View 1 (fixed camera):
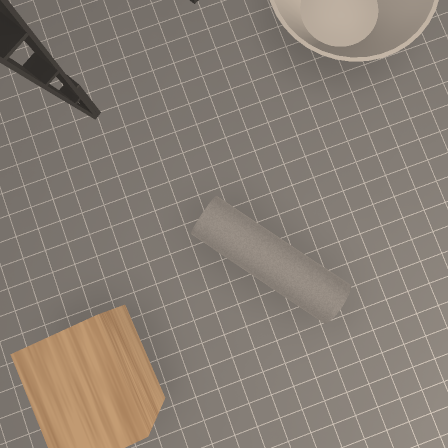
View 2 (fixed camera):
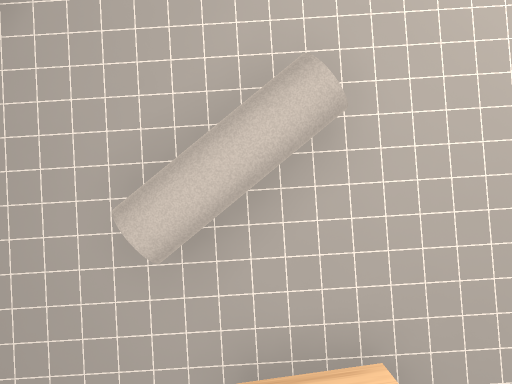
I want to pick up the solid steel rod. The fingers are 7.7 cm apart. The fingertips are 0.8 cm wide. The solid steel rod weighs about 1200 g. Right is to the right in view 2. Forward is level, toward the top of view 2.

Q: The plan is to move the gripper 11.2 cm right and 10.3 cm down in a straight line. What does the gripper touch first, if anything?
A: Nothing
